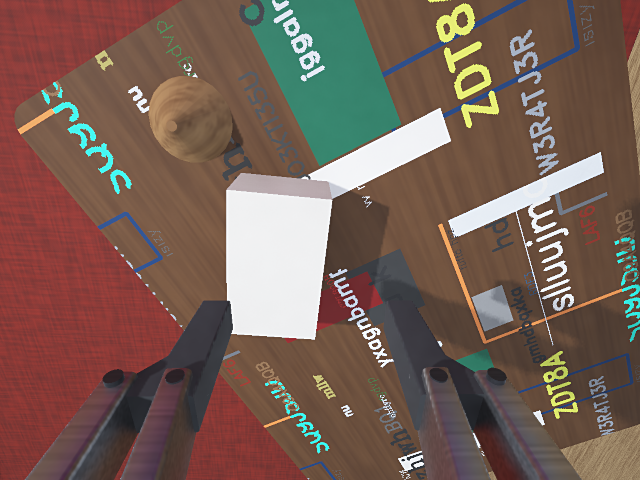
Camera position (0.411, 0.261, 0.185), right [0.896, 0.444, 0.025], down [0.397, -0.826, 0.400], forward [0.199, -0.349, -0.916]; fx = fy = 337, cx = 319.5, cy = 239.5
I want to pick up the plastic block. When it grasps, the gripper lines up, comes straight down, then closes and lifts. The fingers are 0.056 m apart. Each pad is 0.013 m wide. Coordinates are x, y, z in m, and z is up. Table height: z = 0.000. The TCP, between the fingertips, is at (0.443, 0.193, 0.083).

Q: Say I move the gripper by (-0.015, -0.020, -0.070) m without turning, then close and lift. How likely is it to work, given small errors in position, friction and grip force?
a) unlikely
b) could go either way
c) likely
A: b
